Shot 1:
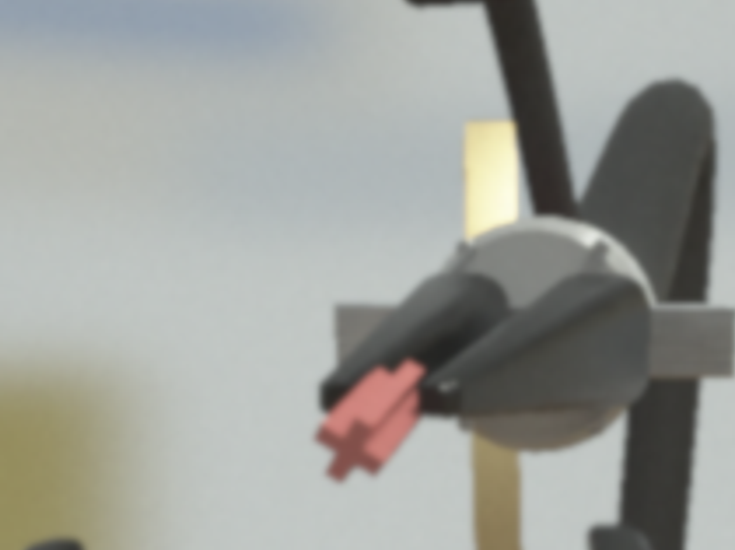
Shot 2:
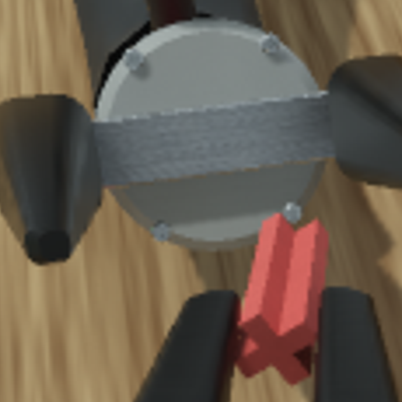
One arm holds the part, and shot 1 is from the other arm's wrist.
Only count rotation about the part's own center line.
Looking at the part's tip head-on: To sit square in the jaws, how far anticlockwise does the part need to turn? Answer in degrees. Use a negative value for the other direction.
+31

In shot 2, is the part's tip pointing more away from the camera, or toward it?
Away
